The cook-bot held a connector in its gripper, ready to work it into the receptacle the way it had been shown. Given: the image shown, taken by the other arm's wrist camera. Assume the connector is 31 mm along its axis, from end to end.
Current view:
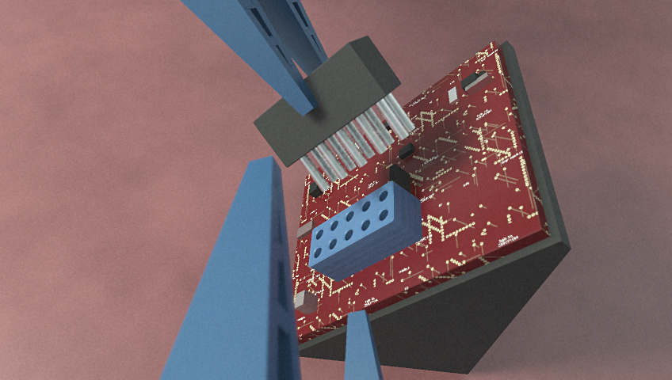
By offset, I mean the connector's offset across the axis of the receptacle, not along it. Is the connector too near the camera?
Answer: Yes
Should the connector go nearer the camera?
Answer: No
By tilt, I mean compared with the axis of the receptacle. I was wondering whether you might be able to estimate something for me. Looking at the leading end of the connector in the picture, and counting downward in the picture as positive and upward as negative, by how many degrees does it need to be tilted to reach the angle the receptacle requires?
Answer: -20°
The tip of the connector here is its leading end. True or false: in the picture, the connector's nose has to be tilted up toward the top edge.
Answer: True
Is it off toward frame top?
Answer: Yes
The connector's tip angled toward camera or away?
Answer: toward
